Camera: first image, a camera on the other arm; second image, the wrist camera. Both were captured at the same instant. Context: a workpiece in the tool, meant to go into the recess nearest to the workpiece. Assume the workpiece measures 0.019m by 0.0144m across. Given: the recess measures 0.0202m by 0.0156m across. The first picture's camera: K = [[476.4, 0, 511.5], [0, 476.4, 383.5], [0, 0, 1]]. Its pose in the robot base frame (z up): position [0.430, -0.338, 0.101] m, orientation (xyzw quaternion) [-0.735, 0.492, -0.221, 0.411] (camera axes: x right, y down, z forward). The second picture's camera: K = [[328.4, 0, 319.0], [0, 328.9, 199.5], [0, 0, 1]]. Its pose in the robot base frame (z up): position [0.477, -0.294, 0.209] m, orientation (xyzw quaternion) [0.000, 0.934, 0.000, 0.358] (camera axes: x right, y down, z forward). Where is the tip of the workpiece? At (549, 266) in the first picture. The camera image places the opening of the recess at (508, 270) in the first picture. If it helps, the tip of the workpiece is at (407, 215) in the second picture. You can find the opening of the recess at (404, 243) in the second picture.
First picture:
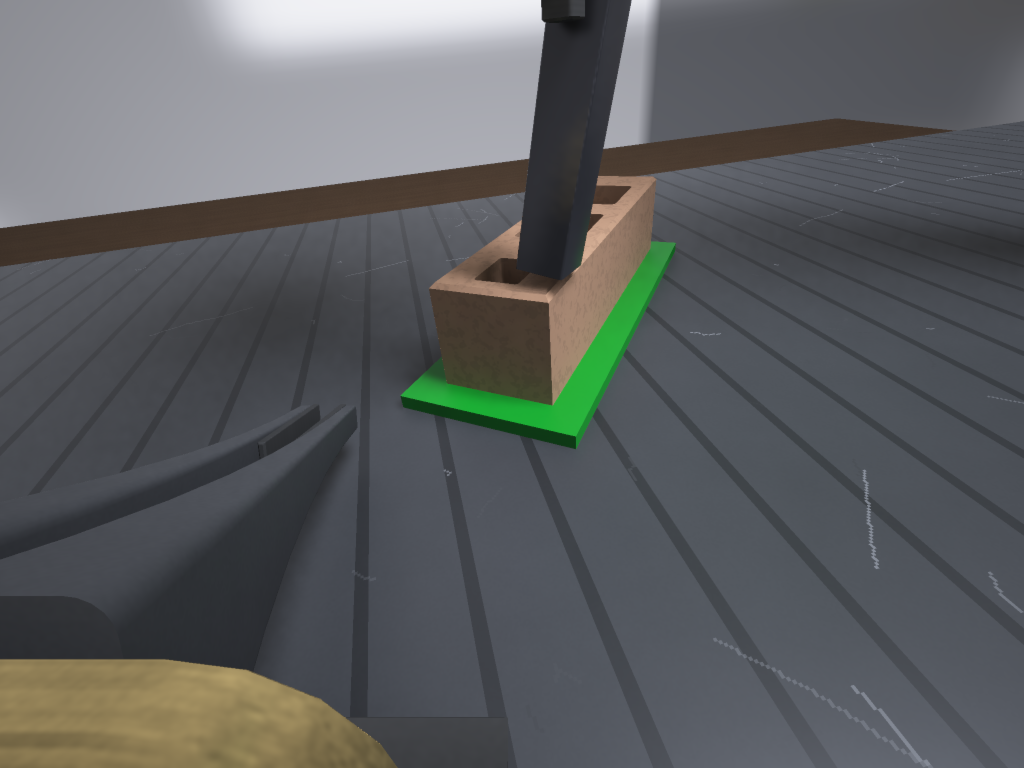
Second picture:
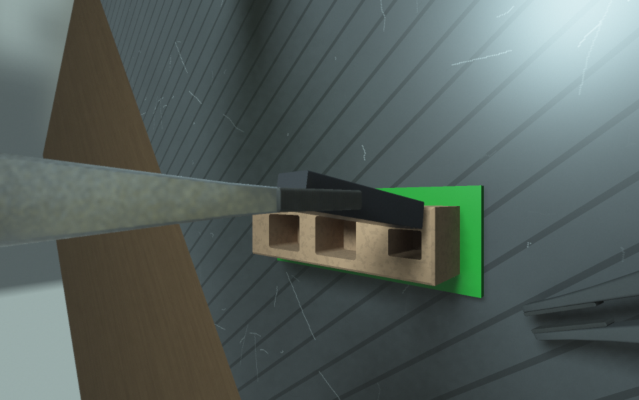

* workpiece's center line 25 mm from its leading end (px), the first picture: (563, 178)
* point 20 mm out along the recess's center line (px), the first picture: (503, 206)
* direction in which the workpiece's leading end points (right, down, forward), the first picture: [-0.11, 0.85, 0.52]
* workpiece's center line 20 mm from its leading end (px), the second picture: (384, 210)
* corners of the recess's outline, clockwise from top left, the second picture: (387, 228), (421, 230), (421, 260), (387, 255)
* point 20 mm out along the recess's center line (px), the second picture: (385, 247)
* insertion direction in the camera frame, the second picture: [0.67, 0.00, 0.74]
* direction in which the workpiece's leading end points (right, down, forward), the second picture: [0.75, 0.15, 0.64]
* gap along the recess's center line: 4.0 mm
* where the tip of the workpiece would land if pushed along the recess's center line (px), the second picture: (410, 214)
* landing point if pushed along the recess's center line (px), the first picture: (550, 279)
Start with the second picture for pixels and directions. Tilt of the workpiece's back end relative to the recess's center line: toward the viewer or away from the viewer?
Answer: away
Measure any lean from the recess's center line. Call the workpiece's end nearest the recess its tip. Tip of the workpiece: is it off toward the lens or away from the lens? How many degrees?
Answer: Toward the lens, 6°
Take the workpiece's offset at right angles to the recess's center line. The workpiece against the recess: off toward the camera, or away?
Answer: toward the camera
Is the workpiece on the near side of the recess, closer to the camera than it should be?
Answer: Yes
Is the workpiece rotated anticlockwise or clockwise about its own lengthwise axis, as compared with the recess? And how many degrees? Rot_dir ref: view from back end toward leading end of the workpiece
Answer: 0°
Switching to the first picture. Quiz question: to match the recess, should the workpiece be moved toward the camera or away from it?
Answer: Away from it
